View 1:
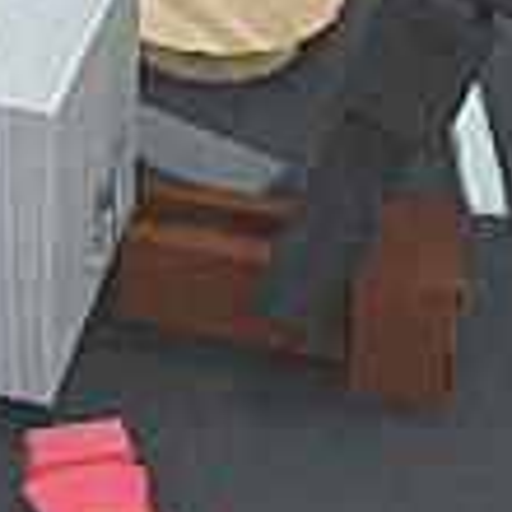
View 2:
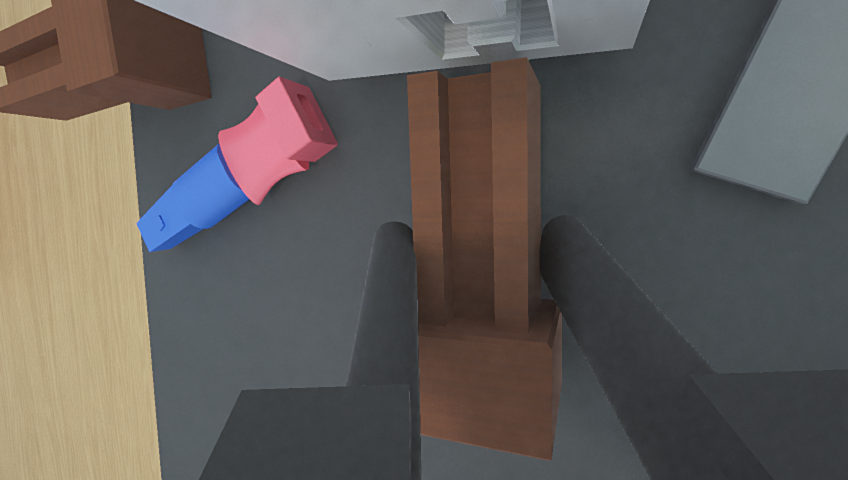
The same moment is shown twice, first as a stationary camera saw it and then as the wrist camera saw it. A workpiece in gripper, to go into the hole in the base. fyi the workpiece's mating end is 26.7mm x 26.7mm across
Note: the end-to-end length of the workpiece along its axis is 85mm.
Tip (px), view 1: (130, 245)
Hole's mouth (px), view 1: (107, 201)
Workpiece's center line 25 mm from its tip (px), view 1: (225, 262)
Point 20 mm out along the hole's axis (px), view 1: (182, 216)
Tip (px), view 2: (478, 80)
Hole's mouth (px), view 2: (484, 33)
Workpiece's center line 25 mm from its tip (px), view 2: (480, 183)
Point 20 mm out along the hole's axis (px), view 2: (482, 127)
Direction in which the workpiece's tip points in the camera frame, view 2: [-0.04, -0.99, -0.12]
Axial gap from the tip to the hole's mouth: 7.4 mm
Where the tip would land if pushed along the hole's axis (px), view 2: (479, 49)
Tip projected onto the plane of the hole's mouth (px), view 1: (103, 240)
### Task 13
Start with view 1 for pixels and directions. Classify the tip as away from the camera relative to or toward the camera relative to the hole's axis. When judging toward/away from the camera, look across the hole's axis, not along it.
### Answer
Away
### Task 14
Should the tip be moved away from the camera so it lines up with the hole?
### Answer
No
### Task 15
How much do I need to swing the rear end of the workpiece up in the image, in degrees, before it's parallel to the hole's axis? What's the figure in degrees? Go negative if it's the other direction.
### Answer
-1
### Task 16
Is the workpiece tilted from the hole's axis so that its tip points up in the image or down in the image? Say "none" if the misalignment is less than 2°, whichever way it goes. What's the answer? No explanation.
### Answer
none
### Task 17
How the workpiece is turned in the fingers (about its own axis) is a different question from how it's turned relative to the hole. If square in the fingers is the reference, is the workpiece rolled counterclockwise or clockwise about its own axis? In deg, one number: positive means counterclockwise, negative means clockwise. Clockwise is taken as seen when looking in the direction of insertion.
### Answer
22
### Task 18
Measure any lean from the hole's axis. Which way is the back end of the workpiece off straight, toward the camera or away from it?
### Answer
Away from the camera, by 2°.
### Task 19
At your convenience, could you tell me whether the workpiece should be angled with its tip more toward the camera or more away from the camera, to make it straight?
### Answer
Away
